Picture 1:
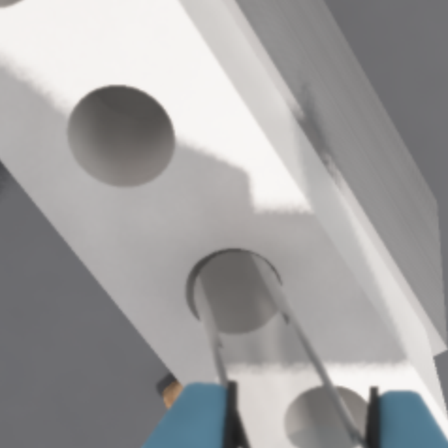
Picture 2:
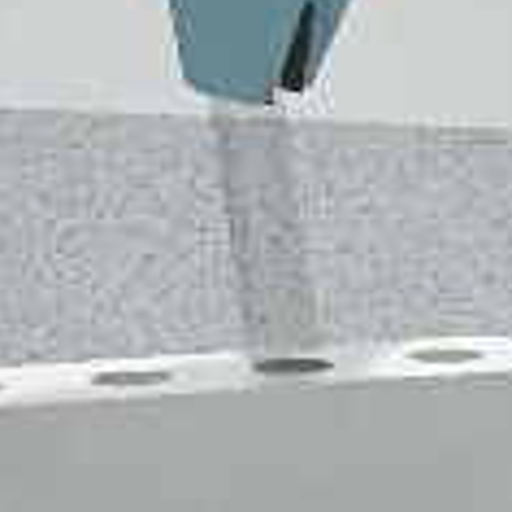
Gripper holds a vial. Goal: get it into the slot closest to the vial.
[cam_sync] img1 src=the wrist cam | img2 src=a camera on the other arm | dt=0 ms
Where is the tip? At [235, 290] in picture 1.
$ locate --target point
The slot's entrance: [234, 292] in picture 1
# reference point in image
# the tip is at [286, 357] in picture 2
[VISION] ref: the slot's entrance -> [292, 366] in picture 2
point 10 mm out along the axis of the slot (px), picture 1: [234, 324]
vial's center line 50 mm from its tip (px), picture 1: [293, 428]
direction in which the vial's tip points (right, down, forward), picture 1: [-0.21, -0.44, 0.87]
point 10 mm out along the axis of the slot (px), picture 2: [289, 312]
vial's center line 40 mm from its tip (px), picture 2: [251, 137]
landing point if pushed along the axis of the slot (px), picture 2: [286, 365]
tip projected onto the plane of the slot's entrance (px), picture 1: [235, 285]

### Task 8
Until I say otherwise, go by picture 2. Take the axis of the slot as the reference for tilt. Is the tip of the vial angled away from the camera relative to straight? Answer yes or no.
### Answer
no

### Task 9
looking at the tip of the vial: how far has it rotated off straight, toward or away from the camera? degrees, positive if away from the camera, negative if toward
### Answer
-11°

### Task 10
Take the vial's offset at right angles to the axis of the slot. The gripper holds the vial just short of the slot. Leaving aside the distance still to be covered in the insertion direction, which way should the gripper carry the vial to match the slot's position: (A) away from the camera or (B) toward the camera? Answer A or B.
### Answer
B

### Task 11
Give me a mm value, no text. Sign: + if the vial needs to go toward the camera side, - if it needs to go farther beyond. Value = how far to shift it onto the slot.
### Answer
1

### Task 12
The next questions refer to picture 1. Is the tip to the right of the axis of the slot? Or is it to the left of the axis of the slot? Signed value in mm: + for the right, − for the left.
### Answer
0
